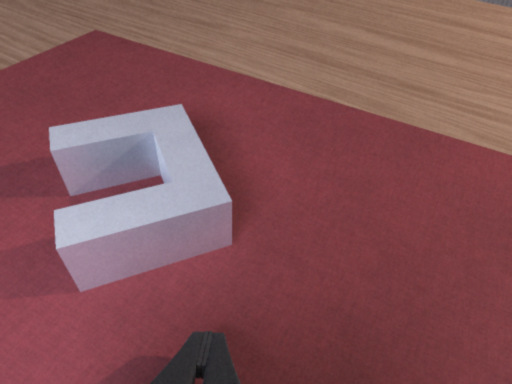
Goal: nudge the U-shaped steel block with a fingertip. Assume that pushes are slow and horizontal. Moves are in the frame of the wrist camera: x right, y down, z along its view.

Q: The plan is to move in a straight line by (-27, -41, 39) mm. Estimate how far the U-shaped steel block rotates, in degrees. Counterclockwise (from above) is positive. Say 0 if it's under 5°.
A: 0

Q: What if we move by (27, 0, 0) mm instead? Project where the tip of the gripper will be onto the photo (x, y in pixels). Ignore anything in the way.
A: (273, 337)

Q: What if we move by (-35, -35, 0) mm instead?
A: (124, 252)

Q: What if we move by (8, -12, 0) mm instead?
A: (228, 308)
